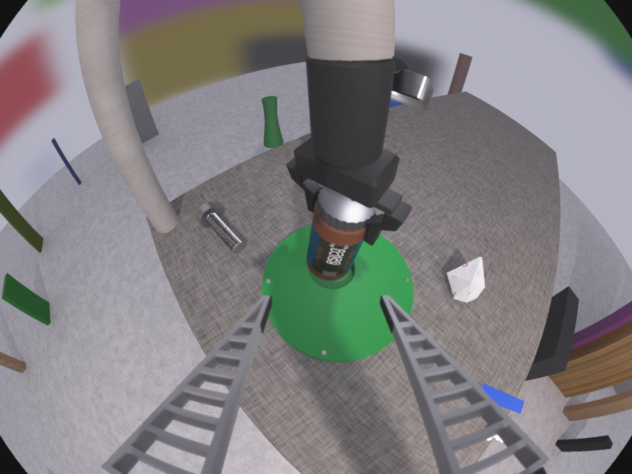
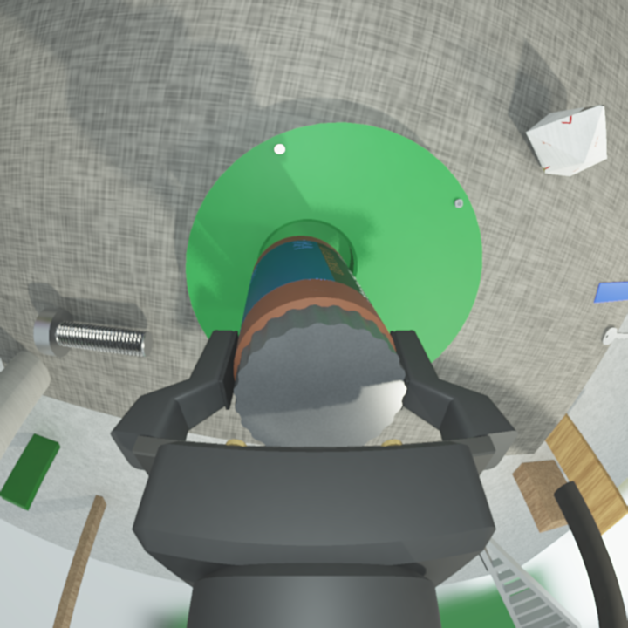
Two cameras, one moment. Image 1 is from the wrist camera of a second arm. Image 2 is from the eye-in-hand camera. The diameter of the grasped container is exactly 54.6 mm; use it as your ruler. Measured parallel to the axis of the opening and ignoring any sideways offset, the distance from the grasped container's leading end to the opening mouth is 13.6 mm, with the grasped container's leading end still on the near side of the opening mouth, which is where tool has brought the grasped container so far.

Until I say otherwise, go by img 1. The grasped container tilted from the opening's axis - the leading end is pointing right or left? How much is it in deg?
5° left
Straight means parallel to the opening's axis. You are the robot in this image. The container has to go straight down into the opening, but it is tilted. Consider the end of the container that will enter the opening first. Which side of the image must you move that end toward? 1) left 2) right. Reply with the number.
2
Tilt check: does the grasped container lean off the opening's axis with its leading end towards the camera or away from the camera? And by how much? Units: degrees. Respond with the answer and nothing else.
2° towards
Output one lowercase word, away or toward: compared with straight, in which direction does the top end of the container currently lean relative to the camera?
away
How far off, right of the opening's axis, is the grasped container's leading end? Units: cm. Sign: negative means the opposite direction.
-0.5
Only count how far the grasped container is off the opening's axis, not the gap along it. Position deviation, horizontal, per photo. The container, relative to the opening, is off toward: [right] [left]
Left
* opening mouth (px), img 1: x=332, y=266
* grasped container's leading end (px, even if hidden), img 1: x=328, y=261
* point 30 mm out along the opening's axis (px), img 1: x=334, y=254
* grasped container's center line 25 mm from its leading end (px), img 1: x=332, y=250
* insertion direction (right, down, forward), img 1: [-0.03, 0.58, 0.82]
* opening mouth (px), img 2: x=307, y=268
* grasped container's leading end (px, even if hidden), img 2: x=299, y=282
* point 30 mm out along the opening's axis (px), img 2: x=308, y=289
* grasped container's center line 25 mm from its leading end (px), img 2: x=303, y=299
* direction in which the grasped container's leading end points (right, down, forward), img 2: [-0.10, -0.42, 0.90]
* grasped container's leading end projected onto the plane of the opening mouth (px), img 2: x=299, y=272
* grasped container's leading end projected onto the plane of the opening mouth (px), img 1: x=327, y=266
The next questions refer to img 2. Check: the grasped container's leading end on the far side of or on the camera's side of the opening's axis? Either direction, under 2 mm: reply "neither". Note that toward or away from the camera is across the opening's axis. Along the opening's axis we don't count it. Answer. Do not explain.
far side
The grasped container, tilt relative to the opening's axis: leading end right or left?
left
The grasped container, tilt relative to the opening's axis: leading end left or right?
left
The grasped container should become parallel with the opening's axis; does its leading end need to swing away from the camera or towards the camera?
towards
